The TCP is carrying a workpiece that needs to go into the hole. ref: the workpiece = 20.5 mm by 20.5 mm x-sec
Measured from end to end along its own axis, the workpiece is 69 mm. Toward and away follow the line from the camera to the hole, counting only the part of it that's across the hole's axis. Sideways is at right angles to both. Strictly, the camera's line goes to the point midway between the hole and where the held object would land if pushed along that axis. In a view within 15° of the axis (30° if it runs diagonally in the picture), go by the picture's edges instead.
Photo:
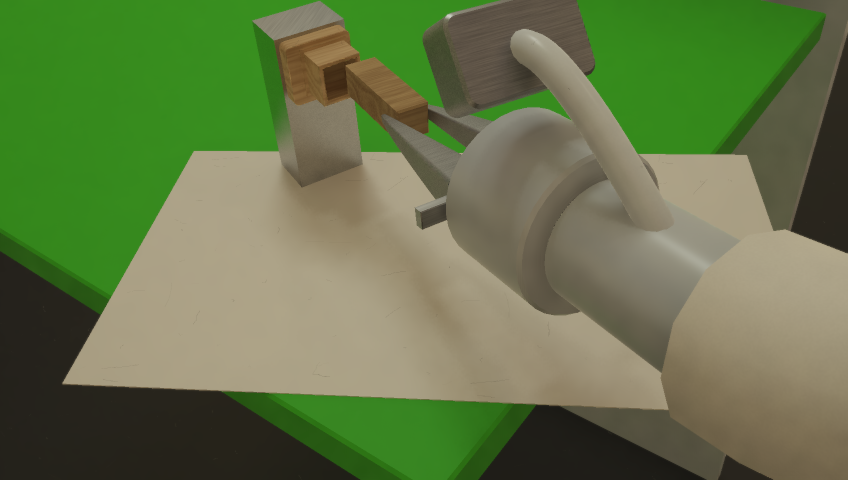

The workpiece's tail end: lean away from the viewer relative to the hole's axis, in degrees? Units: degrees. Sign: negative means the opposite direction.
-1
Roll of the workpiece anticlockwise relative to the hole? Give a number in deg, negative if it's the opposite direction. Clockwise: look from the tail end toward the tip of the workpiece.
-2
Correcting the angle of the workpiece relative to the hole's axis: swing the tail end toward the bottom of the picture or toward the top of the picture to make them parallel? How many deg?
up, 1 deg
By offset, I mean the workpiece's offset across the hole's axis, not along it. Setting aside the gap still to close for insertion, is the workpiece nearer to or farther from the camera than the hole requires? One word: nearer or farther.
farther
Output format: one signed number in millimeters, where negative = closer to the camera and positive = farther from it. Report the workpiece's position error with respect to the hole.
3
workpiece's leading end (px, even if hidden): (360, 75)
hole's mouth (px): (342, 80)
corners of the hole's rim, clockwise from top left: (323, 69), (355, 58), (359, 90), (328, 101)
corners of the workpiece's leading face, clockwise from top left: (346, 65), (372, 58), (374, 84), (348, 92)
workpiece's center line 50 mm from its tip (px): (398, 109)
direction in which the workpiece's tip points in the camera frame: [-0.49, -0.53, 0.69]
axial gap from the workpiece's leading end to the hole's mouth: 8 mm
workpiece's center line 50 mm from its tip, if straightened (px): (400, 108)
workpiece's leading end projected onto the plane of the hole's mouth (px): (354, 70)
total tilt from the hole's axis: 2 deg
